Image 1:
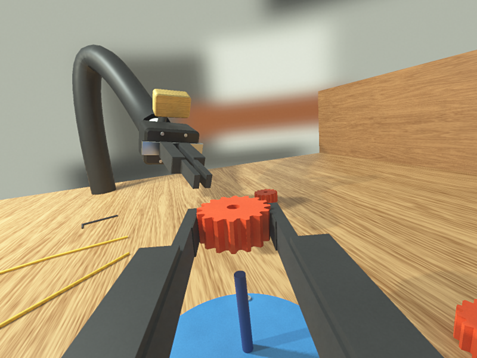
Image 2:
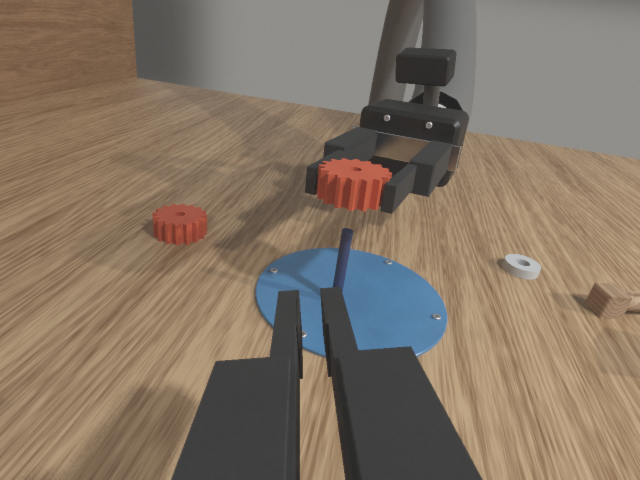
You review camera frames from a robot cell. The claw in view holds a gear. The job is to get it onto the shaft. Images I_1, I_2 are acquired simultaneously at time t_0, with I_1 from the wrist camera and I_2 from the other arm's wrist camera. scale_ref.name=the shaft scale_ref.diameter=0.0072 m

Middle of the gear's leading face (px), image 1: (235, 235)
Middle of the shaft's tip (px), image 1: (239, 274)
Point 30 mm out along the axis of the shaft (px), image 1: (234, 227)
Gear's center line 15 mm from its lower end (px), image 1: (233, 211)
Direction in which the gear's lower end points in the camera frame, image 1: [0.06, 0.97, 0.23]
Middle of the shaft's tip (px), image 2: (347, 230)
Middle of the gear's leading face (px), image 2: (351, 197)
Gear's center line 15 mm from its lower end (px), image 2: (354, 173)
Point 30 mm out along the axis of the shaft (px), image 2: (355, 185)
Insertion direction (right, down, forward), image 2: [-0.12, 0.88, 0.46]
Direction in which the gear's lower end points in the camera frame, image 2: [-0.09, 0.89, 0.44]
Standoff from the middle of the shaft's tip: 23.7 mm
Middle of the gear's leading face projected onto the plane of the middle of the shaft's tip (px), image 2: (345, 232)
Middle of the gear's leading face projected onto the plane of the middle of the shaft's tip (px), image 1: (239, 270)

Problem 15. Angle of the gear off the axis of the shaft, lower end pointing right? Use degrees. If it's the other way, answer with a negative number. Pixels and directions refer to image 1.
-2

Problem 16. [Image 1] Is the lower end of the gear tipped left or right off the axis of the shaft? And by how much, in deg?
Left, 2 deg

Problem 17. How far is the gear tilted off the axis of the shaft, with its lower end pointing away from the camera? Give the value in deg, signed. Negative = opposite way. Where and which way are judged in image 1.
0

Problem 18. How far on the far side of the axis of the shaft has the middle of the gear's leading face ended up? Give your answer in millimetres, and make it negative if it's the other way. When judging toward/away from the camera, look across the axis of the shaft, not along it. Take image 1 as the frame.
+3.8

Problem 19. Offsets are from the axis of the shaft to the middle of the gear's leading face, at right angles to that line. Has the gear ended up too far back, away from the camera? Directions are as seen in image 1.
Yes

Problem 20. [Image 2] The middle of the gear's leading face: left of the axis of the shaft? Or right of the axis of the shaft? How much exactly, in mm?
Left, 1.0 mm

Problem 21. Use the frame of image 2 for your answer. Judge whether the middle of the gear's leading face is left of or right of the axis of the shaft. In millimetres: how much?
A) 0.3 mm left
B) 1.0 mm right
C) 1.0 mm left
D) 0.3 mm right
C
